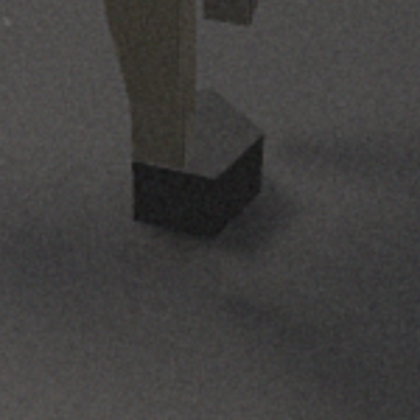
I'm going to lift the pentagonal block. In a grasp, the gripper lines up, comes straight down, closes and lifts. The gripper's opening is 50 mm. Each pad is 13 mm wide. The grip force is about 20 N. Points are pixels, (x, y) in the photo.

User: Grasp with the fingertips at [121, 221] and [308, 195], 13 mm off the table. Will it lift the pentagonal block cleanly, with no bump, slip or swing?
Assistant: No
